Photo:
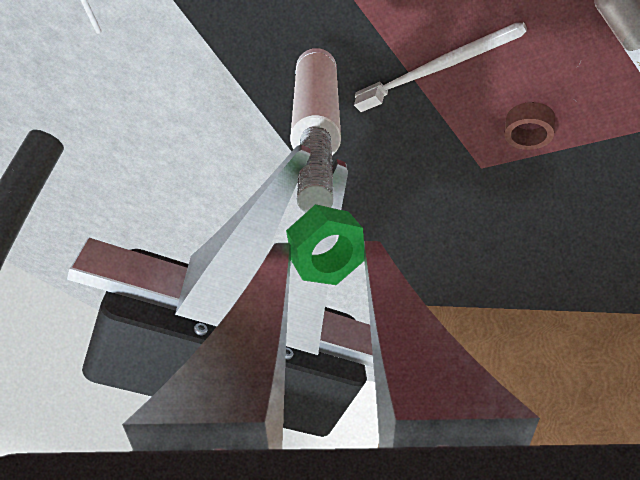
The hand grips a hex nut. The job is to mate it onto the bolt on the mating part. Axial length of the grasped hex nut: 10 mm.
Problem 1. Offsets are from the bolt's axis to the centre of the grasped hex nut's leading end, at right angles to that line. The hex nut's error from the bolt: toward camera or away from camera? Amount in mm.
Away from camera, 1 mm.
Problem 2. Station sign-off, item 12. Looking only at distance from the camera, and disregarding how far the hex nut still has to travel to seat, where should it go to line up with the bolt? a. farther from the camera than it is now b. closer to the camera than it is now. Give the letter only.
b
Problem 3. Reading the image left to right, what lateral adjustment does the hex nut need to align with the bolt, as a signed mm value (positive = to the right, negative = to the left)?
-1 mm
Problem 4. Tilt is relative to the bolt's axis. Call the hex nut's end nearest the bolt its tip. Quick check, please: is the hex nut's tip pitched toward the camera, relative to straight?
No
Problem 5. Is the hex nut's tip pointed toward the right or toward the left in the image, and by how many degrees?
Toward the left, 20.2°
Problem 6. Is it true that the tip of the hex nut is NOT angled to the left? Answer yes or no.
no
